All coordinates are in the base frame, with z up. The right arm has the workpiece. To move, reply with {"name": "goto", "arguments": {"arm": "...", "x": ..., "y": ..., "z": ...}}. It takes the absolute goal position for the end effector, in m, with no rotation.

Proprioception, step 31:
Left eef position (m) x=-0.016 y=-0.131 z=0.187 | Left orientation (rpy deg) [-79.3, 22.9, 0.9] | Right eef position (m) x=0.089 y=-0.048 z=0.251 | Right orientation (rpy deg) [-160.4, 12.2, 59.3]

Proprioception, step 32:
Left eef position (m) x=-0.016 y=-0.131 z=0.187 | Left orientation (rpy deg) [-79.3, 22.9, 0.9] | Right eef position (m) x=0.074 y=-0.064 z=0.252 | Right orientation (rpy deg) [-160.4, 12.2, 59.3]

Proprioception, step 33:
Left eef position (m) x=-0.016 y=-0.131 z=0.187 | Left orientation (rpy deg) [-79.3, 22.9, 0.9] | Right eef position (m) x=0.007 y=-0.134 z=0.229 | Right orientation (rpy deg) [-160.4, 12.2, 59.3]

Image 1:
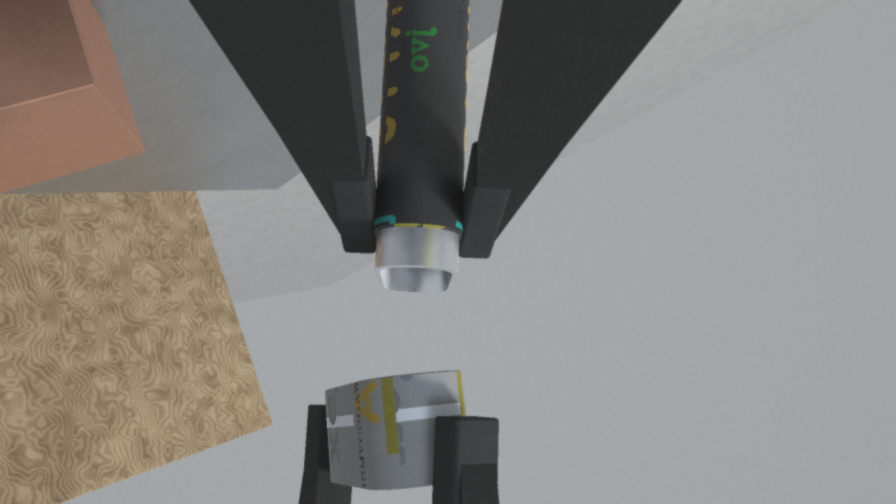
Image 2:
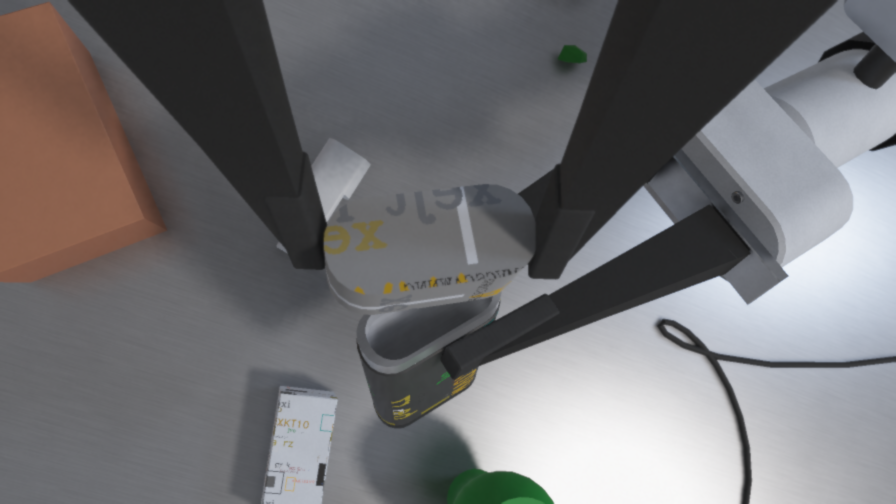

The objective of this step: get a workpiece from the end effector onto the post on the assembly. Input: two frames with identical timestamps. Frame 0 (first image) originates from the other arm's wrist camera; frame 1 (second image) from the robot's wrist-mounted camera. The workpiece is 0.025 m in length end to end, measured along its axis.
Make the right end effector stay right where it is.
{"name": "goto", "arguments": {"arm": "right", "x": 0.007, "y": -0.134, "z": 0.229}}
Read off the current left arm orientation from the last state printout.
[-79.3, 22.9, 0.9]
